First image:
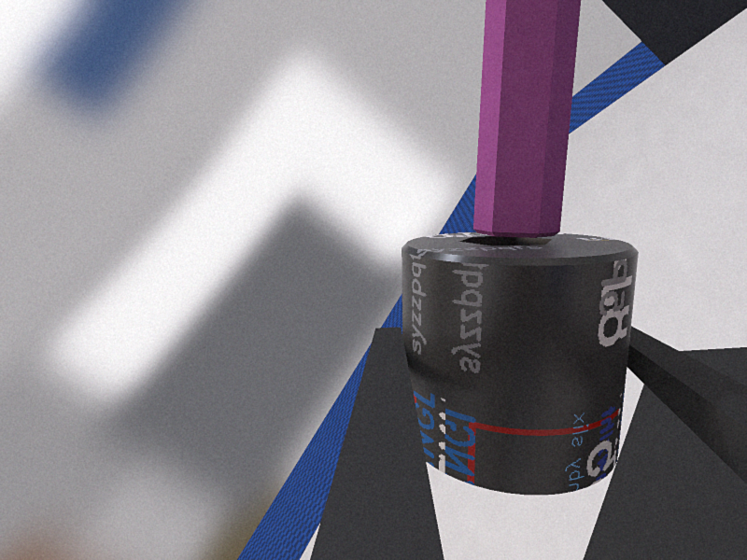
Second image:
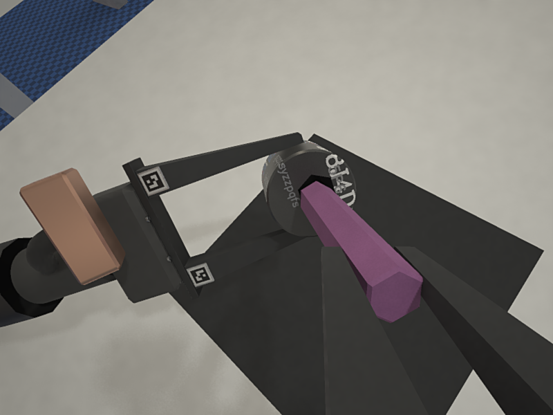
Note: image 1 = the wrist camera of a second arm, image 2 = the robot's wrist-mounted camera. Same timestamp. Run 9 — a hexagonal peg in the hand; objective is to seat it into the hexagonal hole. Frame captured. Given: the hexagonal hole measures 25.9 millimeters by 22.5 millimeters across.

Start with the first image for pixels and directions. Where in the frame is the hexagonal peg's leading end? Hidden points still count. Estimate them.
(515, 234)

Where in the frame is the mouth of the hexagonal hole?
(505, 240)

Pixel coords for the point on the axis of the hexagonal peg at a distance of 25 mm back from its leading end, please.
(522, 138)

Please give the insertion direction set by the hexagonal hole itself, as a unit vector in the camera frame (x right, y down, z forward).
[0.02, 0.98, 0.20]

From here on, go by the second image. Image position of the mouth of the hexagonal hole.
(317, 193)

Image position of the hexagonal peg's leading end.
(315, 197)

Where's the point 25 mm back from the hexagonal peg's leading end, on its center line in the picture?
(326, 210)

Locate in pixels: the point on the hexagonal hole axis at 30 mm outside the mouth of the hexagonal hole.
(329, 207)

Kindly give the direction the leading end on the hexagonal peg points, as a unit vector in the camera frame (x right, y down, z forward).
[-0.13, -0.33, 0.93]

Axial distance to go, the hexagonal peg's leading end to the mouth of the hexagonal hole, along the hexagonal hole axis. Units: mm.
1.8 mm

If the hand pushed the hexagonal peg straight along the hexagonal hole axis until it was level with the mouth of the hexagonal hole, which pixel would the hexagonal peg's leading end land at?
(314, 196)

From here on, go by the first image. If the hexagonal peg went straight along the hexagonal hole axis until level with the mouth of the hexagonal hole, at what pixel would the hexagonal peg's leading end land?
(514, 241)

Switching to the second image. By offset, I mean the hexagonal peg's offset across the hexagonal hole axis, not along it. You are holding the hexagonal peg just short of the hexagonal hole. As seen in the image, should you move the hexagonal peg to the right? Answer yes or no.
Yes

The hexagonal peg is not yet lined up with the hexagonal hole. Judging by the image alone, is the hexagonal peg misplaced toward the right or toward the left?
Toward the left

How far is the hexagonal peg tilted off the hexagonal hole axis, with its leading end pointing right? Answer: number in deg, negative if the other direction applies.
-2

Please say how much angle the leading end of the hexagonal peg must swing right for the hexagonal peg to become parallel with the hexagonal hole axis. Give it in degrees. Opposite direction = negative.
2

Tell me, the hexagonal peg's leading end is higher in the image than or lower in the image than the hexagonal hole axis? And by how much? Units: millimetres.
2.5 mm lower

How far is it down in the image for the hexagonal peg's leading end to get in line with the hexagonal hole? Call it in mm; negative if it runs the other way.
-2.5

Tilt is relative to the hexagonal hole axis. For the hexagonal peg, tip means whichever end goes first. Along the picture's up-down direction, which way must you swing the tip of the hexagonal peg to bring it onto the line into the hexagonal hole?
Downward

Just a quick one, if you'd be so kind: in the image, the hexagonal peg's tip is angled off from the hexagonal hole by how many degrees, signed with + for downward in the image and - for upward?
-2°

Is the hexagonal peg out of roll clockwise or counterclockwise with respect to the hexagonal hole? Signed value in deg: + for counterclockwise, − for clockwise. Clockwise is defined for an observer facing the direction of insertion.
-19

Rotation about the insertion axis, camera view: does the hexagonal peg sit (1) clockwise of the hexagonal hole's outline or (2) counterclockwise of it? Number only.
1

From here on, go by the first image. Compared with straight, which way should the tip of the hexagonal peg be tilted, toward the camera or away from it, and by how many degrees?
Away from the camera, 2°

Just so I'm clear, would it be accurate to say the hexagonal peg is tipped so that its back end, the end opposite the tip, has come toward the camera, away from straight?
No
